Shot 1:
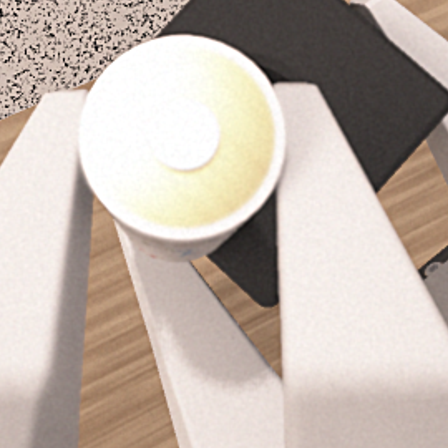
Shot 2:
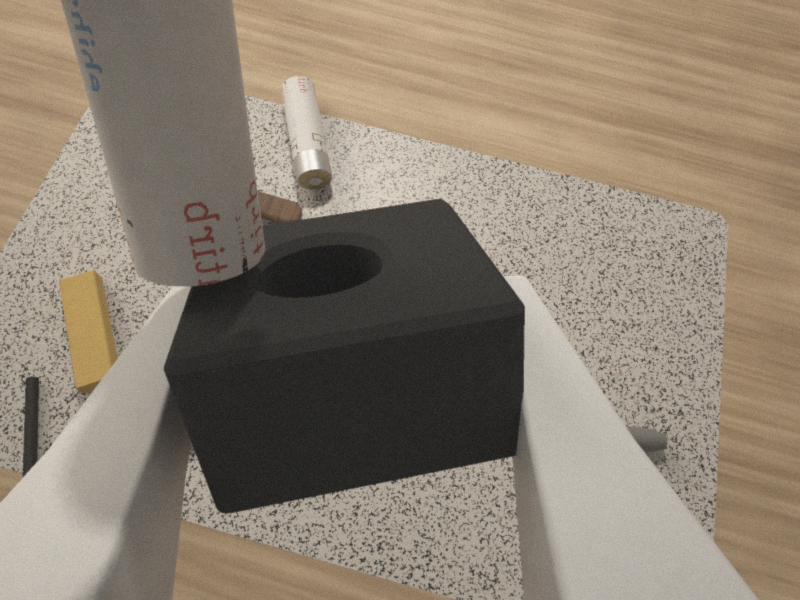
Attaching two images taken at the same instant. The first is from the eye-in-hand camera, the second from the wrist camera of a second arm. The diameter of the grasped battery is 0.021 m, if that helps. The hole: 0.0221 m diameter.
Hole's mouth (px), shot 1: [247, 122]
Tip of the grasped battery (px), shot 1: [177, 201]
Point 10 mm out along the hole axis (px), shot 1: [246, 114]
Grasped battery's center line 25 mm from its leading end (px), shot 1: [178, 185]
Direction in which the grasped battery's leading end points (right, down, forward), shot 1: [-0.07, 0.17, 0.98]
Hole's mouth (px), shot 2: [319, 261]
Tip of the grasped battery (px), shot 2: [201, 256]
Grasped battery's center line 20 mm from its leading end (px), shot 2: [178, 137]
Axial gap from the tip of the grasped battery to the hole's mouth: 5 mm
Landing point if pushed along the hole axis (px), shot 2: [209, 280]
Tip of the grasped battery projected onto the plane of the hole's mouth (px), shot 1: [179, 203]
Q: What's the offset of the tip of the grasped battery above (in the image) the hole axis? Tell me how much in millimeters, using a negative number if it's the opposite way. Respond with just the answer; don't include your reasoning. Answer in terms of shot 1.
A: -15
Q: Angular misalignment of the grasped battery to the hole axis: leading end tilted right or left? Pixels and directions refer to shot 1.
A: Left
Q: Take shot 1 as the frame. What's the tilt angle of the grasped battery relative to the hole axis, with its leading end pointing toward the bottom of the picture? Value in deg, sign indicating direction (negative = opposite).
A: 2.2
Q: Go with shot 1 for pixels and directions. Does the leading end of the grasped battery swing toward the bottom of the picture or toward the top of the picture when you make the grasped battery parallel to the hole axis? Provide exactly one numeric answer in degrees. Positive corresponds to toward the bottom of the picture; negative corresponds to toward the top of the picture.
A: -2.2
